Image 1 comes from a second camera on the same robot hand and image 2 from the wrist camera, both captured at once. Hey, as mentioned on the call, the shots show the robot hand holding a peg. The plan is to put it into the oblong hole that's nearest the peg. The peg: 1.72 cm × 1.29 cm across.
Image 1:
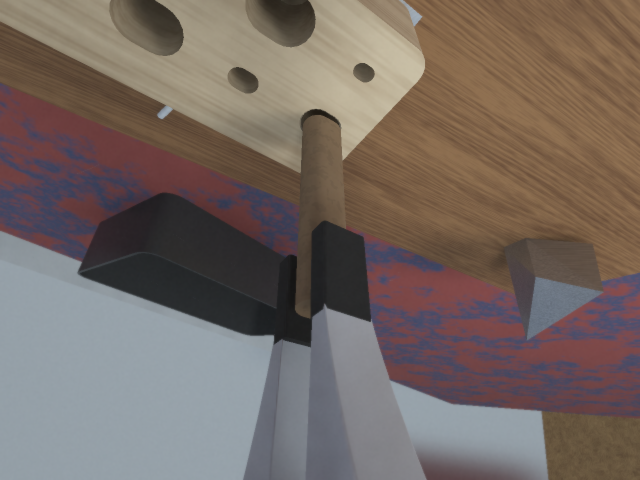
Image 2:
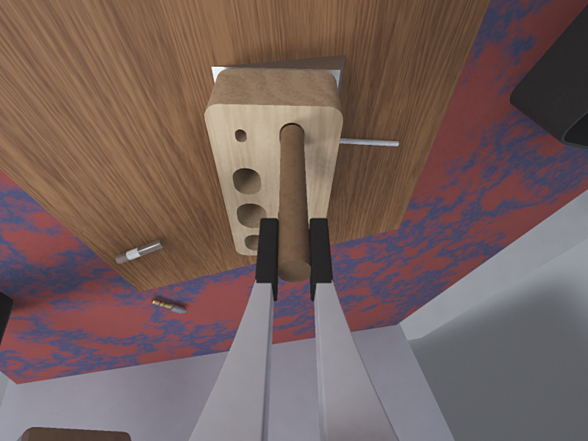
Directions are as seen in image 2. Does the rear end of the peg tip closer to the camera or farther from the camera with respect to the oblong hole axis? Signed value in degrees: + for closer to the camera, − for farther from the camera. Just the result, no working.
0.6
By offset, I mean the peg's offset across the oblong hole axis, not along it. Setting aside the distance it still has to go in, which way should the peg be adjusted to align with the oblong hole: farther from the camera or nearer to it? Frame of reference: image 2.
Farther
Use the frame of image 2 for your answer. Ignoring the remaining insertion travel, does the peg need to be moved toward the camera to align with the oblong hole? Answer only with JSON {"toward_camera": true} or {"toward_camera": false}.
{"toward_camera": false}
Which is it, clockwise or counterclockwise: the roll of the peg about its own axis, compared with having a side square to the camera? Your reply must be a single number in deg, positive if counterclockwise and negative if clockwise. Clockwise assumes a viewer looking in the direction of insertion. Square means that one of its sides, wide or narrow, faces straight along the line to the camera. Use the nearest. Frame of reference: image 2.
-0.5
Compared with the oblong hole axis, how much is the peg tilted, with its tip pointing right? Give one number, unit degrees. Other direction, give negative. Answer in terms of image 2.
-0.8
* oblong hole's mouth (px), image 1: (320, 126)
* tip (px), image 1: (321, 130)
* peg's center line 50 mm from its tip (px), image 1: (322, 218)
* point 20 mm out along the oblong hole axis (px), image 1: (320, 156)
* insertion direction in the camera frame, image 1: [0.00, -0.79, 0.62]
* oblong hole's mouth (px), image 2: (291, 137)
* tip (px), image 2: (292, 137)
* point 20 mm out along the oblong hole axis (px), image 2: (291, 159)
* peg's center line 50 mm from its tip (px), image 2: (293, 202)
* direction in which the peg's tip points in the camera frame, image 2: [-0.01, -0.78, 0.63]
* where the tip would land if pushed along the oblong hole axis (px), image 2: (292, 135)
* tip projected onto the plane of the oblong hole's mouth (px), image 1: (321, 127)
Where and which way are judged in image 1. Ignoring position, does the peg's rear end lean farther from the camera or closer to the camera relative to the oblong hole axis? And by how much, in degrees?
farther, 1.0°
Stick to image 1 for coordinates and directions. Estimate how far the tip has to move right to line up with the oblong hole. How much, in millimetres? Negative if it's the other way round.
-1
